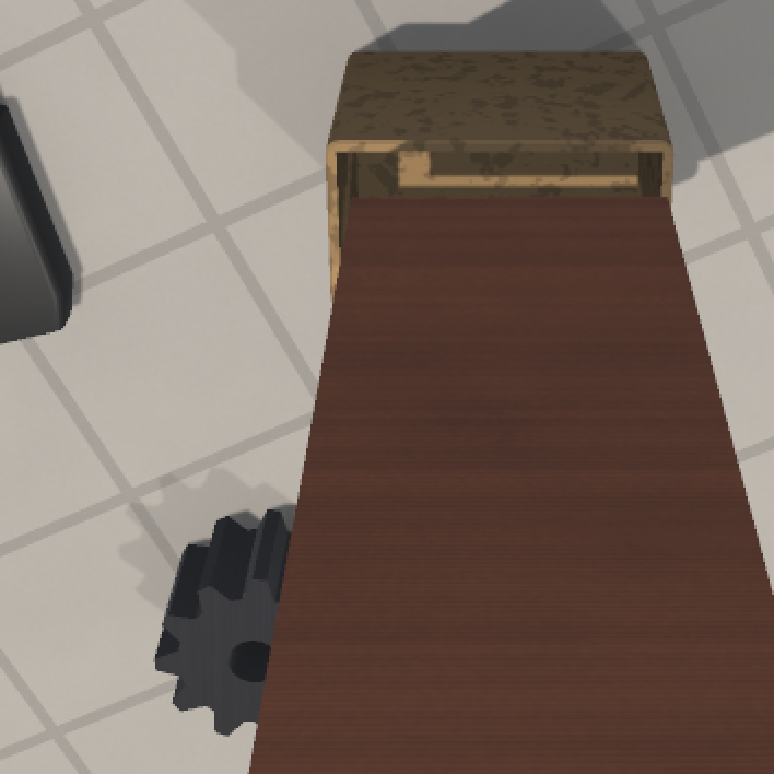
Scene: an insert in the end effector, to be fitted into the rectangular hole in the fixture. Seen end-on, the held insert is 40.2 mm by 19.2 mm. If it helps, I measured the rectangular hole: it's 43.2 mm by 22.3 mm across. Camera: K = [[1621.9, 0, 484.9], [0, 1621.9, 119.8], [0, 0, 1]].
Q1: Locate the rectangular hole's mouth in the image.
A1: (499, 228)
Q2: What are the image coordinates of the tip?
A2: (509, 265)
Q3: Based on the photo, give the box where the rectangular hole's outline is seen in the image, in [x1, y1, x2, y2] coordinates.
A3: [335, 151, 663, 302]
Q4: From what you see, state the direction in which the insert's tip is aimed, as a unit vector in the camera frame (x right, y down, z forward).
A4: [0.00, -0.36, 0.93]
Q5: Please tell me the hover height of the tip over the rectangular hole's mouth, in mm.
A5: 9.4 mm
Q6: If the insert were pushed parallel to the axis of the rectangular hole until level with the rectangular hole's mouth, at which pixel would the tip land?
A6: (508, 234)
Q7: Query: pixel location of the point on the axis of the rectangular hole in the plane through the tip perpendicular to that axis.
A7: (500, 259)
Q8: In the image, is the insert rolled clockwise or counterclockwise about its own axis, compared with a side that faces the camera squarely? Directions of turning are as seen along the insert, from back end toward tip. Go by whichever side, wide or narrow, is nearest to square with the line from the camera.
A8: clockwise
